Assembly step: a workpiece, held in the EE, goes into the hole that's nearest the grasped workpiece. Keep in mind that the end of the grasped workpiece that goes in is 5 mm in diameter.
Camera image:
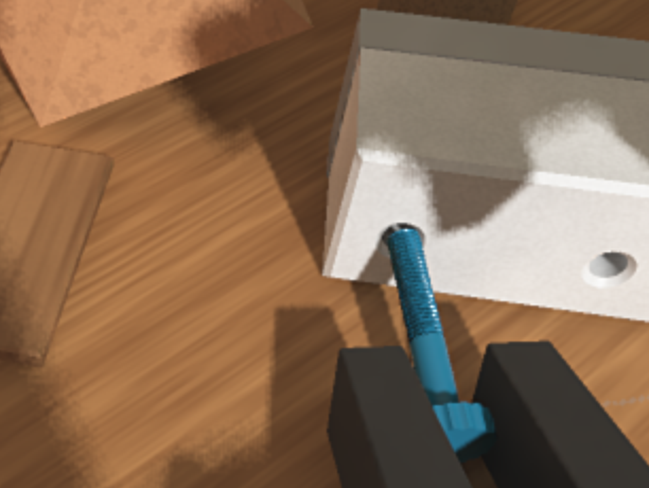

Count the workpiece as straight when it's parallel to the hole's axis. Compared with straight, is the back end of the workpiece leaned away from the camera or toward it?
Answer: Away from the camera

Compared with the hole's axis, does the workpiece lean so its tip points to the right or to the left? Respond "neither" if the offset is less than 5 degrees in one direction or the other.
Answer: left

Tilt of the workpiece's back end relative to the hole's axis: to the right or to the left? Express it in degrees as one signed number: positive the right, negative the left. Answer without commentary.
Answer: 10

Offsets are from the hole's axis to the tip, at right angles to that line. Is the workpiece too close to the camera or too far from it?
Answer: Too close

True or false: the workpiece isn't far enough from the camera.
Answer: True

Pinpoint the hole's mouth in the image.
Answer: [400, 241]

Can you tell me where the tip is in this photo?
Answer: [402, 238]

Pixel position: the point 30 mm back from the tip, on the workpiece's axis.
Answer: [442, 411]

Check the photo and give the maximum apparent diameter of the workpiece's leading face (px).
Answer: 33 px

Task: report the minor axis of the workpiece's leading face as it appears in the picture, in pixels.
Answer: 18 px

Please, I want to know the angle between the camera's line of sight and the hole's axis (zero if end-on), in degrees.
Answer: 42 degrees

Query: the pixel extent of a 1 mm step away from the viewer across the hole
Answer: 4.9

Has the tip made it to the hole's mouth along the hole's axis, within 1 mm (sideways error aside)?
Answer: yes

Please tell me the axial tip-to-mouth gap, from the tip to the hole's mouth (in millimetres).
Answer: 0.7 mm

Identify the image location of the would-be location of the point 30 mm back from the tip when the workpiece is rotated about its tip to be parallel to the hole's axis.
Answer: [403, 390]

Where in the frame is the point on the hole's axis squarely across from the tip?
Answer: [400, 244]

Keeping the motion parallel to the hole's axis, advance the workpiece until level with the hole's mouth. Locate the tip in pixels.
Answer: [402, 235]
